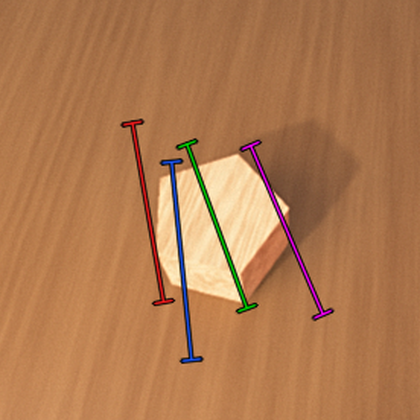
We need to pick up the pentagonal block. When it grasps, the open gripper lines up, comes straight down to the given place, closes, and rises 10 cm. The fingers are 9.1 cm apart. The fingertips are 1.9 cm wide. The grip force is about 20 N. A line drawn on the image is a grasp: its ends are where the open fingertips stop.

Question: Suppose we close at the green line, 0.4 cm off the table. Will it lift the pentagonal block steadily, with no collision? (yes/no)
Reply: yes
